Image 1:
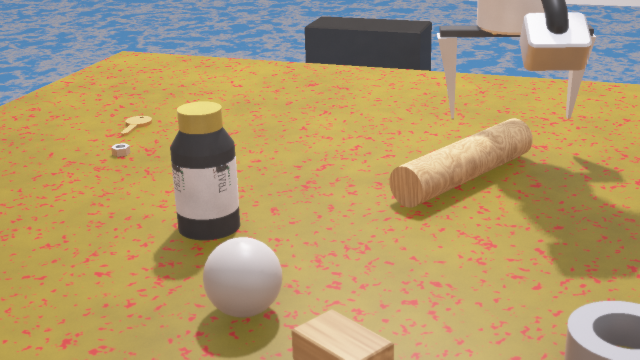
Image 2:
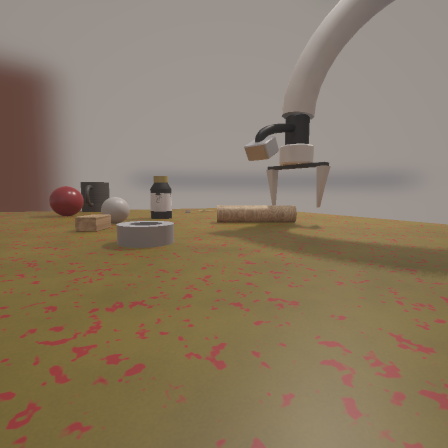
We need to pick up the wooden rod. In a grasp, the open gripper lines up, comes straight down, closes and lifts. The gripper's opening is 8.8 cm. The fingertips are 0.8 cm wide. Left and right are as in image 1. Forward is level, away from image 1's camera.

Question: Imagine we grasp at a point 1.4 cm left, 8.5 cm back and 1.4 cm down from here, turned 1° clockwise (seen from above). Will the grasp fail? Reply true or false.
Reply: true
